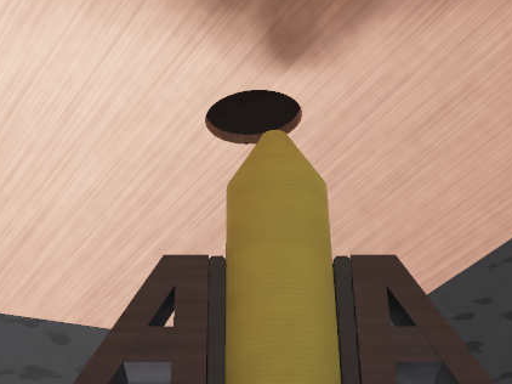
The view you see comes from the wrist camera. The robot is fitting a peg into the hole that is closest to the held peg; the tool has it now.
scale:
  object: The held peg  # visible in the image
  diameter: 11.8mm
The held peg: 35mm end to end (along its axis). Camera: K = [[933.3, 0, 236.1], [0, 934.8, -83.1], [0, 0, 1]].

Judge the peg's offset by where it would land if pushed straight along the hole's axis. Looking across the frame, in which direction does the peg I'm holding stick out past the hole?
To the right.

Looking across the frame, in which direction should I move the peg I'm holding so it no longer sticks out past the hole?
To the left.

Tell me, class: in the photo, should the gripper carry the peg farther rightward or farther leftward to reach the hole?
It should carry it farther leftward.

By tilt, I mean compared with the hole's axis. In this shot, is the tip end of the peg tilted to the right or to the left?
It's tilted to the right.

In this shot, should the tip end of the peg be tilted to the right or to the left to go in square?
It should be tilted to the left.

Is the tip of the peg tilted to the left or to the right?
The tip is tilted to the right.

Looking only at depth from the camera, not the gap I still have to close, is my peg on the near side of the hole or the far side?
It's on the near side.

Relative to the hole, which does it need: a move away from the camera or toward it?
away

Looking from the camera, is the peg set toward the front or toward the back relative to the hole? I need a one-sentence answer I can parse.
It is set toward the front.
